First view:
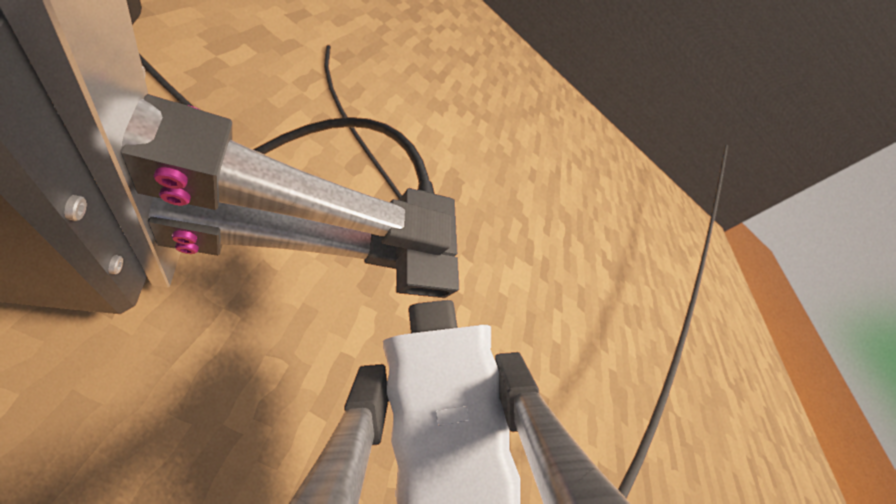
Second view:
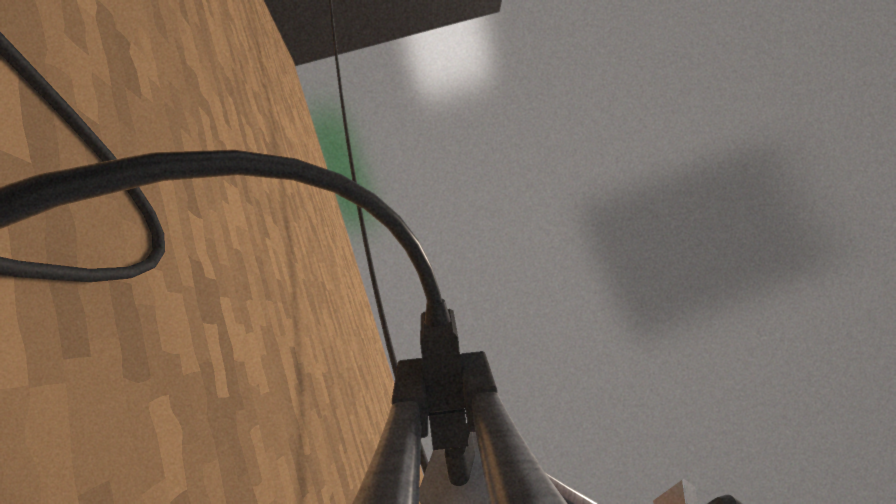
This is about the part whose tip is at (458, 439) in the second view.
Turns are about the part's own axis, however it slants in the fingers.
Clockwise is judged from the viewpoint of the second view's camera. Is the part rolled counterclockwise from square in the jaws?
yes
